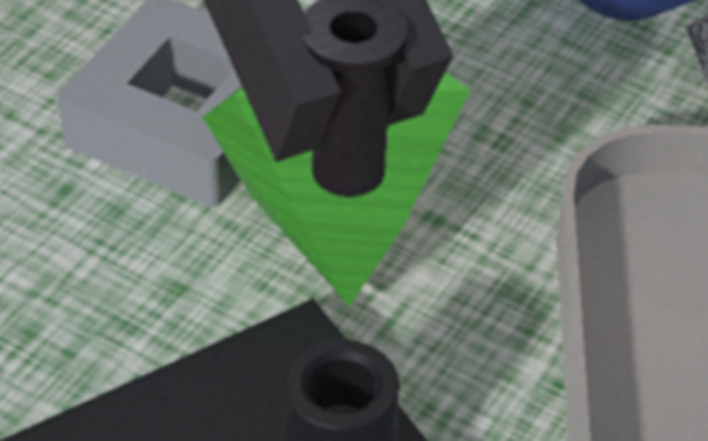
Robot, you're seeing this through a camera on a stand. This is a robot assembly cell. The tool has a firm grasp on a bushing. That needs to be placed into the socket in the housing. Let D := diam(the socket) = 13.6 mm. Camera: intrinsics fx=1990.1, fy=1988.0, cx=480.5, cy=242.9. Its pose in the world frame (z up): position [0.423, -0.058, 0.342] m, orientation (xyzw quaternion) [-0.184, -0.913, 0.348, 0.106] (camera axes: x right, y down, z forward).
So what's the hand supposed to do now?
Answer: It's lined up and straight, so push it straight in.
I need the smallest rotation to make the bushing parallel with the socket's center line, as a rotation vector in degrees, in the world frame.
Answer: [0, 0, 0]
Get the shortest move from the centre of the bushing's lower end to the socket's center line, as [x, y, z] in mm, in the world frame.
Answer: [0.2, -0.2, 0.0]
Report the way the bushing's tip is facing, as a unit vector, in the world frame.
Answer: [0.01, 0.00, -1.00]
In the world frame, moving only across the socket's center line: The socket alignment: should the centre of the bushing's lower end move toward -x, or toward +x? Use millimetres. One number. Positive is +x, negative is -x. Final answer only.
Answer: +0.2
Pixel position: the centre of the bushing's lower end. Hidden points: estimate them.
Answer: (348, 170)
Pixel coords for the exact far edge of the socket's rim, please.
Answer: (342, 355)
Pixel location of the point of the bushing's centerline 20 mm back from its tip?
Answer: (351, 86)
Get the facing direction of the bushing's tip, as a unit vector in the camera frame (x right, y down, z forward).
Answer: [-0.07, 0.67, 0.74]
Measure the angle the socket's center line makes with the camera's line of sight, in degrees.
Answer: 38.4 degrees
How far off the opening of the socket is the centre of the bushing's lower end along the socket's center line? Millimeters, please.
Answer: 59.2 mm
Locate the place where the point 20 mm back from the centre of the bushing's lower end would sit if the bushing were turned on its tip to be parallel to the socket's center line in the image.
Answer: (350, 86)
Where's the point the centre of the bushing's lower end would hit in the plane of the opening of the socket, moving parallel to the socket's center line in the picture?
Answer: (343, 382)
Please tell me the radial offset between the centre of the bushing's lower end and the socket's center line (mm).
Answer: 0.3 mm
